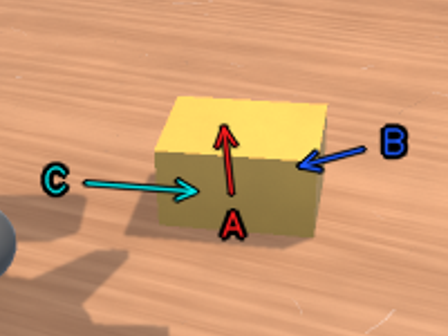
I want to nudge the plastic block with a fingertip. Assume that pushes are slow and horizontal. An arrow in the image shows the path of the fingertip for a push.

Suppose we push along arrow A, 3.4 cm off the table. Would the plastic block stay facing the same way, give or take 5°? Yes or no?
No

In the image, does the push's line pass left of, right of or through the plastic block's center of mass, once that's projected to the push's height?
Left of it

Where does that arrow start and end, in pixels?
From [231, 193] to [224, 128]
